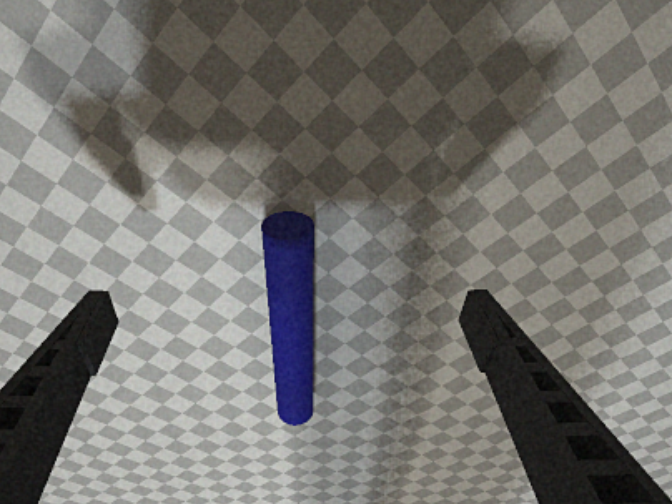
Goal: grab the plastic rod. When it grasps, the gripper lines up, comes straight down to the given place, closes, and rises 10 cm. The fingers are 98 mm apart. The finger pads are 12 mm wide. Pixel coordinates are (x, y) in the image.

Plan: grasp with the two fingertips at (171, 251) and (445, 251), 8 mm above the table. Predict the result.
It's held firmly, and lifts cleanly.
